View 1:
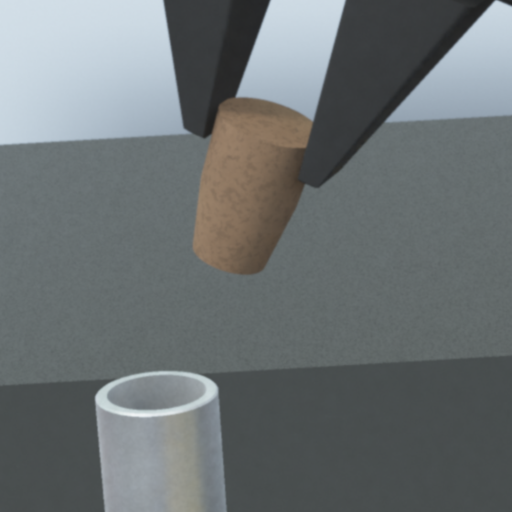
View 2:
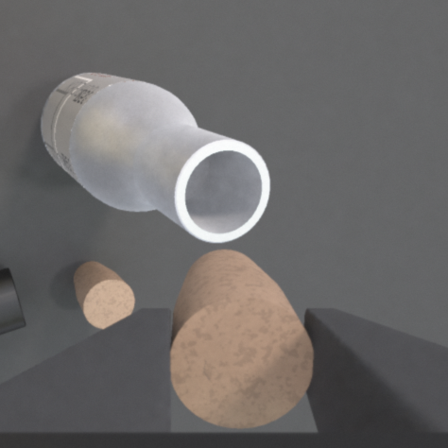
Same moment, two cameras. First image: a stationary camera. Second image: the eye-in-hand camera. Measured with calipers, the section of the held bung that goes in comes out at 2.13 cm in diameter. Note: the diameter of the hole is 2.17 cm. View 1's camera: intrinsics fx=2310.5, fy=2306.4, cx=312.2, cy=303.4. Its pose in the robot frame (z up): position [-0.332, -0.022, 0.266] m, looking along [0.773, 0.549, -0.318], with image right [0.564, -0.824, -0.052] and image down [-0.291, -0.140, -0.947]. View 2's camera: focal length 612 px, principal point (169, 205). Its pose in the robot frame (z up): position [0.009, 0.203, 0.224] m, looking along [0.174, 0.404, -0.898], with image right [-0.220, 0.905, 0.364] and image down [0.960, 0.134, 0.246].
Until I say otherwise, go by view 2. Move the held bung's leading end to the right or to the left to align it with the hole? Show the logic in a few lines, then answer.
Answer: Tip at (223, 286), hole at (224, 192)
Gap along the axis ≈ 28.2 mm
Pushed straight in, it lands at (173, 245)
Its miss has a component of 51.0 px to the left
Scale that way ≈ 3.68 px/mm
Offset = 51.0 / 3.68 = 13.9 mm
Final answer: right
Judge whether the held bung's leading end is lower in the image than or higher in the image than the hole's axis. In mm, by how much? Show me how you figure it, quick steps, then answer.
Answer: Tip at (223, 286), hole at (224, 192)
Gap along the axis ≈ 28.2 mm
Pushed straight in, it lands at (173, 245)
Its miss has a component of 46.7 px toward the bottom of the picture
Scale that way ≈ 3.84 px/mm
Offset = 46.7 / 3.84 = 12.2 mm
Final answer: lower, 12.2 mm
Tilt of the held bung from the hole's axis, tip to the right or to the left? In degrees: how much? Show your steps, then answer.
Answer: Tip at (223, 286)
30 mm back along its center line: (239, 357)
If it were straight, that would be at (305, 354)
The difference has a component of 60.3 px to the left
At about 5.52 px/mm, that's 60.3 / 5.52 = 10.9 mm
Its rear end leans asin(10.9 / 30) = 21° that way, so its tip points to the right
Final answer: right, 21°
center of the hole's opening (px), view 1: (156, 392)
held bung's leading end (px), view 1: (229, 255)
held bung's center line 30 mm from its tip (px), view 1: (267, 132)
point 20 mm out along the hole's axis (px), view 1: (149, 304)
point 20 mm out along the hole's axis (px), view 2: (264, 213)
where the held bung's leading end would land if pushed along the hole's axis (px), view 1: (237, 377)
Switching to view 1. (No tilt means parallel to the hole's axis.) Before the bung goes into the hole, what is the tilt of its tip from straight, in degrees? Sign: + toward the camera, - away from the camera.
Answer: -10°
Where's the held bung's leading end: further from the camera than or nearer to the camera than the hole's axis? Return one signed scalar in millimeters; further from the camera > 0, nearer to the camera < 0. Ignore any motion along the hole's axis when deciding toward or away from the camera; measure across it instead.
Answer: 5.2
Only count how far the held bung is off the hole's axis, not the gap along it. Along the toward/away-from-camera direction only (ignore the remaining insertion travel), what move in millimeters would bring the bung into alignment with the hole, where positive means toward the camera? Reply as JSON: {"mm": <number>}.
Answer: {"mm": 5.2}
